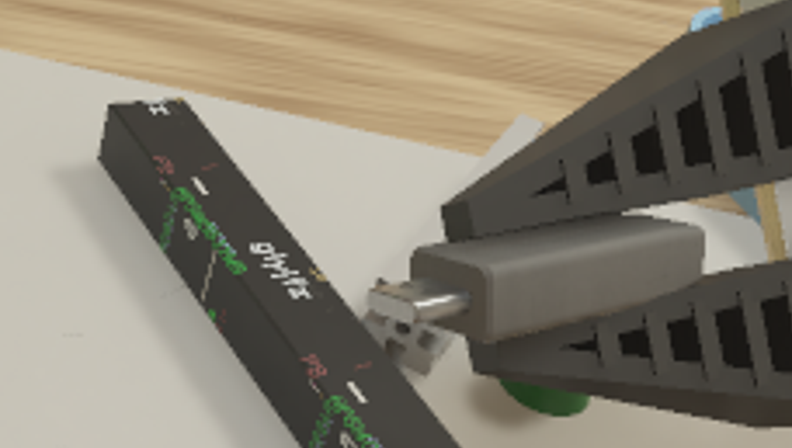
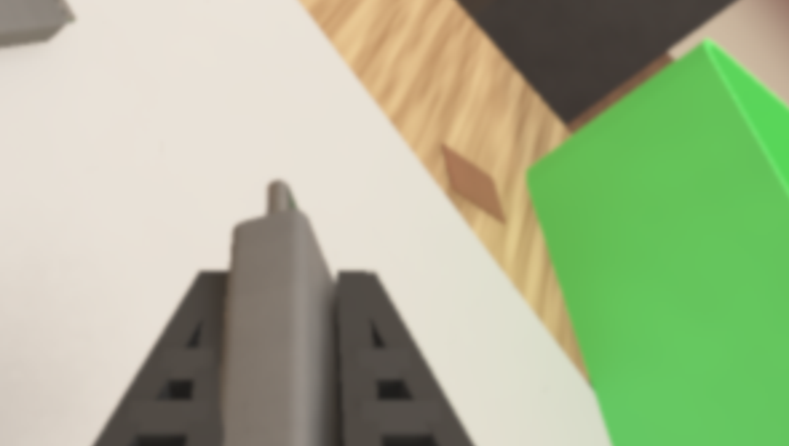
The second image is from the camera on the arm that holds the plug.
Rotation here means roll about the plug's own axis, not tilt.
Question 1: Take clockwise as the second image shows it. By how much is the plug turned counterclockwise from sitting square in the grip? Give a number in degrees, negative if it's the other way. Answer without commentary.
+17.8
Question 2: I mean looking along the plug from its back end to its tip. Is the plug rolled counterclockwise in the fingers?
yes
